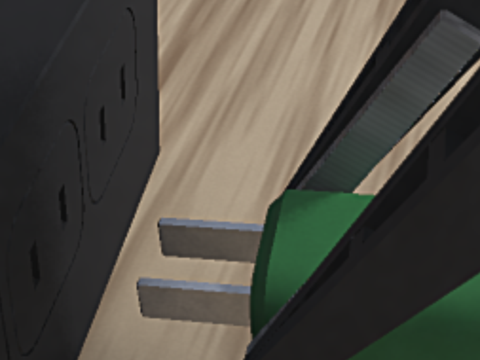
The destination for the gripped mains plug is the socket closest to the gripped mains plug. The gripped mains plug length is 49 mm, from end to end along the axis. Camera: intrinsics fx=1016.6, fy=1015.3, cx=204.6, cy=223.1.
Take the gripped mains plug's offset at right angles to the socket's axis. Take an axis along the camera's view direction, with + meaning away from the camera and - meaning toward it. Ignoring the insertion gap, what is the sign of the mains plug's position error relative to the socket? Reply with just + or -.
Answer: +
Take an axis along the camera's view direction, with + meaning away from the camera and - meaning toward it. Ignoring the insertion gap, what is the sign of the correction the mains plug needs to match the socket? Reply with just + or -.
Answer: -
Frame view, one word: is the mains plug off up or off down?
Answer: down
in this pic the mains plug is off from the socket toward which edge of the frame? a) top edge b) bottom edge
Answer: b
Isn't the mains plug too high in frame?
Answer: No
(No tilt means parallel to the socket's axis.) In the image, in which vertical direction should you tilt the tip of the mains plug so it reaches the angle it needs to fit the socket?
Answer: Up
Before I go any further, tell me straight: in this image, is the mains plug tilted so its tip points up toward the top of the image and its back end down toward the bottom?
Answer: No
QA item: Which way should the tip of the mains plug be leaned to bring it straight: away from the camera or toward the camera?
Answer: The tip should be leaned 3° toward the camera.
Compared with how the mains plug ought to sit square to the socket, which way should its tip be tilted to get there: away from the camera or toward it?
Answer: Toward it
